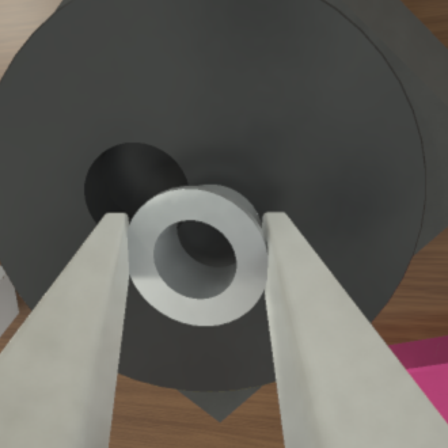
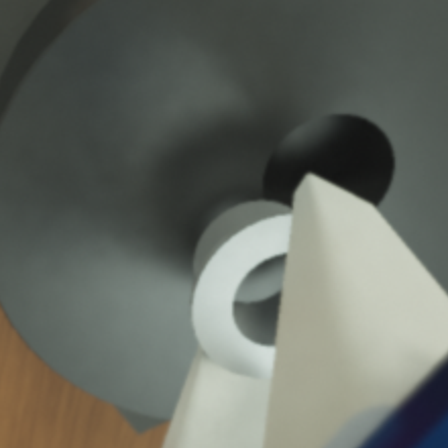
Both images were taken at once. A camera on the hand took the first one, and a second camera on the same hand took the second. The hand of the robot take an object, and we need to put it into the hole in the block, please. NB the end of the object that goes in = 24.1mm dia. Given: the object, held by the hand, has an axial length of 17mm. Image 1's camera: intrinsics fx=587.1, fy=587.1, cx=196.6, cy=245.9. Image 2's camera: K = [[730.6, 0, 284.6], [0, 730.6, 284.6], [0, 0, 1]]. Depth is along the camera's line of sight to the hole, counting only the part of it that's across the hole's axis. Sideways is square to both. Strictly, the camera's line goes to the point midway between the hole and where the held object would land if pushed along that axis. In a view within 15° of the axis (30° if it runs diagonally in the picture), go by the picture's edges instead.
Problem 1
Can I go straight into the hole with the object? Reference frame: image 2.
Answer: No. Tilt the object's rear end 8° to the left and 7° away from the viewer, pivoting on its leading end. Move the object 20 mm to the right and 6 mm toward the viewer. Then guide it straight in.
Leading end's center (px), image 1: (213, 232)
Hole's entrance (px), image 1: (136, 195)
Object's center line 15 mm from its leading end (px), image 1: (196, 256)
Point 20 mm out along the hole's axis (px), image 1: (119, 223)
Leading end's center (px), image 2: (254, 259)
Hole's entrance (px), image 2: (329, 178)
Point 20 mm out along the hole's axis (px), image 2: (366, 237)
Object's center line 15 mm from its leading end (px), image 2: (280, 295)
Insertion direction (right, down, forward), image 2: [-0.26, -0.61, 0.75]
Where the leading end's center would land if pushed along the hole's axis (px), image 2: (249, 247)
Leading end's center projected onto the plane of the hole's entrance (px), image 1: (214, 226)
